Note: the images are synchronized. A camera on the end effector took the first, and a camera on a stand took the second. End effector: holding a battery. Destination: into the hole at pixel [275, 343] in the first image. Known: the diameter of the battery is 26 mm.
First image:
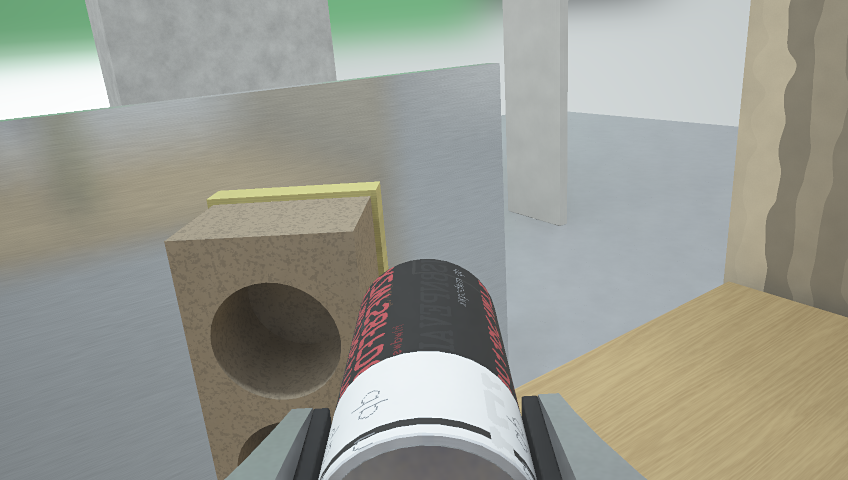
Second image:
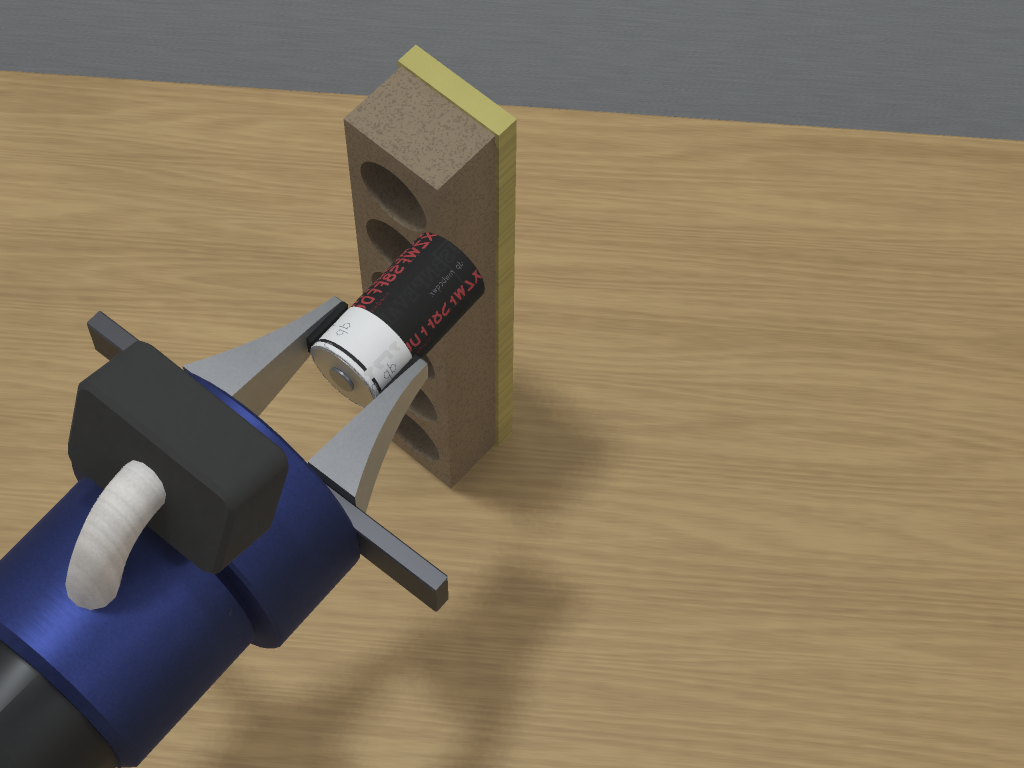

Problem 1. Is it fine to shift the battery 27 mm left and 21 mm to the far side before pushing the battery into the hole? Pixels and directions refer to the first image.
Not yet. Tilt the battery's tail end 2 deg left, pivoting on its leading end. Then make that move, and push it straight in.

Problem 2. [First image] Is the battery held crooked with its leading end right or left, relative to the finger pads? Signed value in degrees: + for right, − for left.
0
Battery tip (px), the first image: (427, 321)
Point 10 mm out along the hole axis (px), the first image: (261, 368)
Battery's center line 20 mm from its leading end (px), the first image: (427, 380)
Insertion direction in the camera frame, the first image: [0.04, -0.32, 0.95]
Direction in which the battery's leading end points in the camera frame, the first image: [0.00, -0.32, 0.95]
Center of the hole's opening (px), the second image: (393, 196)
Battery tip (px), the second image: (452, 264)
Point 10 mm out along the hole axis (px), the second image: (371, 217)
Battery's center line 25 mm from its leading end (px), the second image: (398, 320)
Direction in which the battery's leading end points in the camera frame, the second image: [0.63, -0.69, 0.36]
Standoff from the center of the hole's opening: 9 mm
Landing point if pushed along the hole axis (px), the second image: (472, 244)
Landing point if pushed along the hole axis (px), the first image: (429, 300)
